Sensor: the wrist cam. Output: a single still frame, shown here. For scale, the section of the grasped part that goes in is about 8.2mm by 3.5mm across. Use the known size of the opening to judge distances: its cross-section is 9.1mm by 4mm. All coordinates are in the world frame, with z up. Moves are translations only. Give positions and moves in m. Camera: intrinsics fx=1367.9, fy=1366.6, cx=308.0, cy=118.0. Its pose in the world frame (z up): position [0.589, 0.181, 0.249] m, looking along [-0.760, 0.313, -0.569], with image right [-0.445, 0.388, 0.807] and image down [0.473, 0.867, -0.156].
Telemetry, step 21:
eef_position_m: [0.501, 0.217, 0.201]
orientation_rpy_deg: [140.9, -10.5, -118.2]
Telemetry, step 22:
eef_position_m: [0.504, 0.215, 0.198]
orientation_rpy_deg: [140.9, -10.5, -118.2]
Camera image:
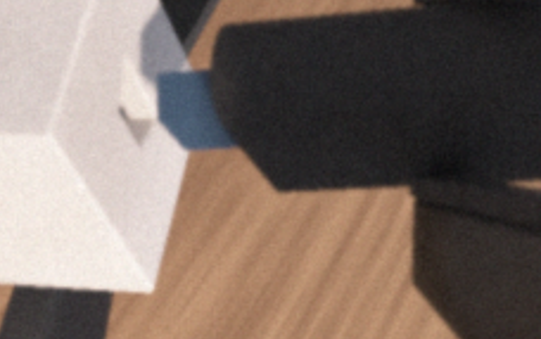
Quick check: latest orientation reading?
[140.9, -10.5, -118.2]
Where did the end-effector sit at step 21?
[0.501, 0.217, 0.201]
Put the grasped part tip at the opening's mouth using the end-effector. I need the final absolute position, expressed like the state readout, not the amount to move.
[0.501, 0.215, 0.192]
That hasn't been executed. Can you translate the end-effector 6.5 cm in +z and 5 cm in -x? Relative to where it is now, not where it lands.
[-0.050, 0.000, 0.065]
